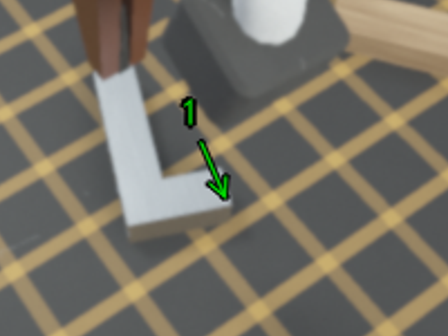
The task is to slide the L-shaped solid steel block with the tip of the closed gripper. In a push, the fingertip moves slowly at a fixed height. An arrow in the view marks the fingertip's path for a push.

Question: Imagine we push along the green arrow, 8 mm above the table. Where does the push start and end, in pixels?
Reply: From [201, 142] to [224, 196]

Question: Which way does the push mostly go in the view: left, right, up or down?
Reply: down

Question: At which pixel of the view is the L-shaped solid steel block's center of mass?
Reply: [146, 162]

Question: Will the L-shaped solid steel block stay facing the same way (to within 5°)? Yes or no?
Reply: No
